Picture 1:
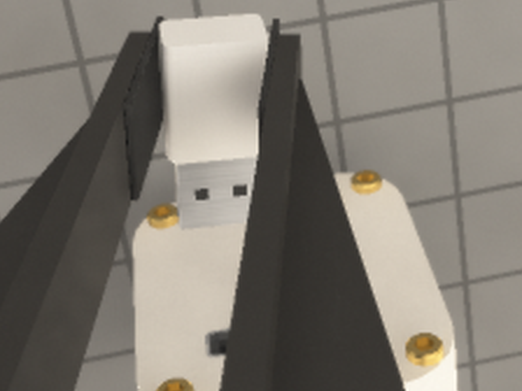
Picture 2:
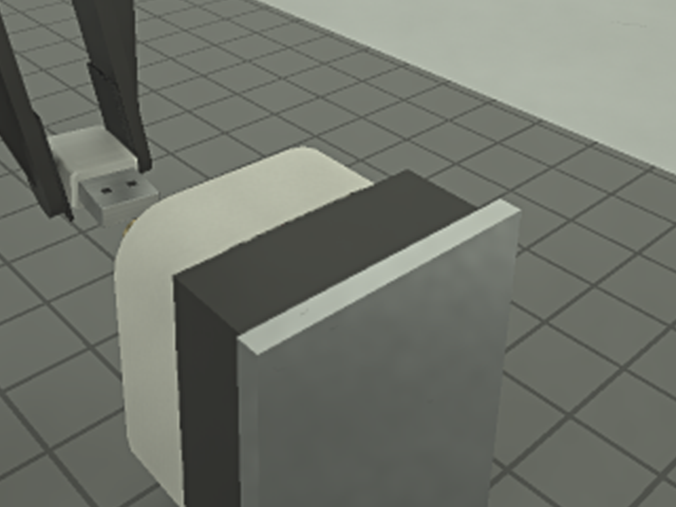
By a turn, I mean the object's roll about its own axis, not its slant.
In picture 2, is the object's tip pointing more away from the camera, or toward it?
Toward
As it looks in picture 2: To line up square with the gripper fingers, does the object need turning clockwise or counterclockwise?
Counterclockwise
